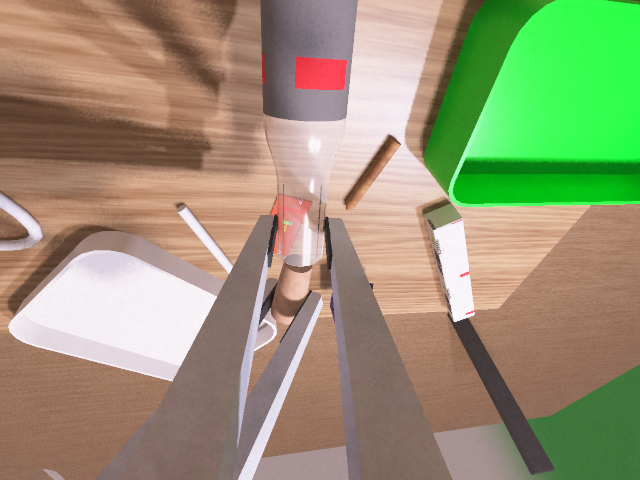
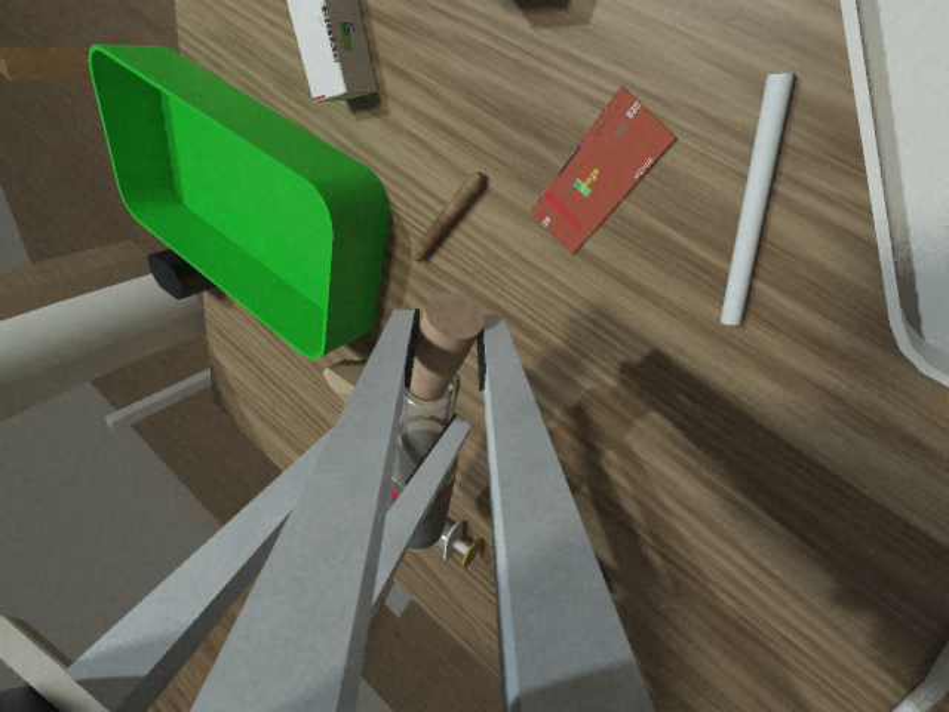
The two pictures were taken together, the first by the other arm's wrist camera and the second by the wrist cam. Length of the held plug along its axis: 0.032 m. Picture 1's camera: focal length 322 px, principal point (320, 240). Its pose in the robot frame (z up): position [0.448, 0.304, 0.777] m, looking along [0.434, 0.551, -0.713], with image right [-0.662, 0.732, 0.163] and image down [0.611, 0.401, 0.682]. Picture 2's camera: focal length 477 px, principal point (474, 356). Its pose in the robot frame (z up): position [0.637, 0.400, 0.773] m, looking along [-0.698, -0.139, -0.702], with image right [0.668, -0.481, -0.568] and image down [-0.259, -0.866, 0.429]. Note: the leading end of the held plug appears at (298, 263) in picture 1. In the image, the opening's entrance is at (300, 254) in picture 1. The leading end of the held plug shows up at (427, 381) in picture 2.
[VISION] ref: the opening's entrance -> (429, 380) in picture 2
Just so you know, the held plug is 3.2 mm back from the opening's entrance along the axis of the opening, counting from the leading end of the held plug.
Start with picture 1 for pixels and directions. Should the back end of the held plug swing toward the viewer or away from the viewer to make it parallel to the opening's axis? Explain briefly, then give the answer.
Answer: Leading end at (298, 263)
30 mm back along its center line: (287, 309)
If it were straight, that would be at (296, 314)
The difference has a component of 3.8 px away from the viewer
At about 1.41 px/mm, that's 3.8 / 1.41 = 2.7 mm
Its back end leans asin(2.7 / 30) = 5° that way, so its leading end points toward the viewer
=> toward
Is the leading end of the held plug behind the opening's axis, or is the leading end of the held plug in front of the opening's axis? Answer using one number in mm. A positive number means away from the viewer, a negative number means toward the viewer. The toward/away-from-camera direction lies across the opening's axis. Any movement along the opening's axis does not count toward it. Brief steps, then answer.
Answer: Picture 1: leading end at (298, 263), opening at (300, 254)
Picture 2: leading end at (427, 381), opening at (429, 380)
Let g be the gap along the axis, d the offset away from picture 1's camera, and s the offset to the right in picture 1
s ≈ -0.6 mm
In picture 1 it looks 4.0 mm out along the axis: 0.84 g - 0.54 d = 4.0
In picture 2 it looks -0.2 mm out along the axis: 0.56 g + 0.72 d + 0.4 s = -0.2
Solving: g = 3.2 mm, d = -2.4 mm
=> -2.4
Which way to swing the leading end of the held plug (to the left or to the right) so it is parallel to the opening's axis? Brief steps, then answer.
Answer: Leading end at (298, 263)
30 mm back along its center line: (287, 309)
If it were straight, that would be at (296, 314)
The difference has a component of 9.8 px to the left
At about 2.04 px/mm, that's 9.8 / 2.04 = 4.8 mm
Its back end leans asin(4.8 / 30) = 9° that way, so its leading end points to the right
=> left
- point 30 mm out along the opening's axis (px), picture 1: (298, 305)
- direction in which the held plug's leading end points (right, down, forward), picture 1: [0.22, -0.80, -0.56]
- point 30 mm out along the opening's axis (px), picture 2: (434, 317)
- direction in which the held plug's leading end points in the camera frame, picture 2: [-0.30, 0.58, 0.76]
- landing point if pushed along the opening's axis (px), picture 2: (426, 387)
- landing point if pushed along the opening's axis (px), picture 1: (298, 257)
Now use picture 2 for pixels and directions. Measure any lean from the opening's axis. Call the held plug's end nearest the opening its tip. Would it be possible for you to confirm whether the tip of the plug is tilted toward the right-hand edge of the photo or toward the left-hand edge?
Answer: It is tilted toward the left-hand edge.
